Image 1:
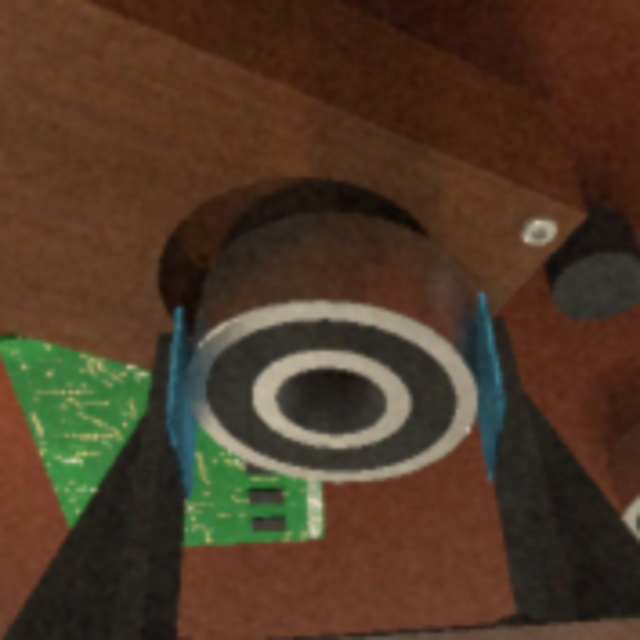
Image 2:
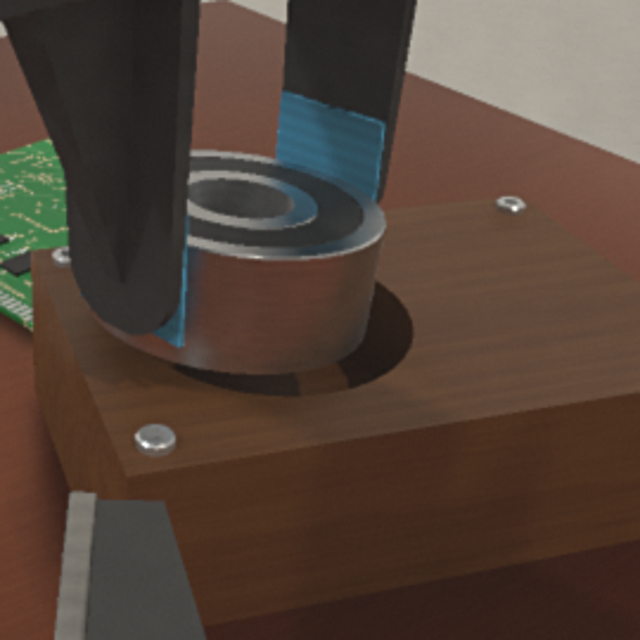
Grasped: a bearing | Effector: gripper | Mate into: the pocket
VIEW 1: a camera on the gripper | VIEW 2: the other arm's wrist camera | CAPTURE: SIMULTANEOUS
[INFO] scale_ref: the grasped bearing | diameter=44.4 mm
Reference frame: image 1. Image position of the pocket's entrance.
(300, 285)
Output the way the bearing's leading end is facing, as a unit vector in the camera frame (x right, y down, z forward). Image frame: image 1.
[0.04, -0.73, 0.69]
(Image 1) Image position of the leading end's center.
(339, 313)
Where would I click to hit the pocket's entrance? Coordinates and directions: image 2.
(269, 314)
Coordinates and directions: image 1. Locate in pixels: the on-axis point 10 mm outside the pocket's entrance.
(301, 332)
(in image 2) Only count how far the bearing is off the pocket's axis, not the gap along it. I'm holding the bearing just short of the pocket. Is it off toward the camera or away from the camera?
It's off toward the camera.
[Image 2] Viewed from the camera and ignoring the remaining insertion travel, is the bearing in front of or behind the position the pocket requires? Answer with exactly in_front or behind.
in_front
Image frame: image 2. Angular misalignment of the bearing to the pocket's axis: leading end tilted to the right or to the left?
Left
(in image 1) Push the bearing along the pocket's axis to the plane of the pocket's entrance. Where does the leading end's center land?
(338, 302)
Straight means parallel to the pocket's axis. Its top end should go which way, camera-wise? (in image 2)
Toward the camera.
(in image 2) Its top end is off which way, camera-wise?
Away from the camera.
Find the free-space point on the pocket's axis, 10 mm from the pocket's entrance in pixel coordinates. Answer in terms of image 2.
(273, 259)
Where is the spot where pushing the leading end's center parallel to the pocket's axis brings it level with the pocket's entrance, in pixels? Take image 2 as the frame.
(223, 317)
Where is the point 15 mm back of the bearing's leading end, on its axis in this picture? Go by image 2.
(236, 216)
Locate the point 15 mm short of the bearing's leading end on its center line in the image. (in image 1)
(332, 386)
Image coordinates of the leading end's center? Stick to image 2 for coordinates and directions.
(224, 303)
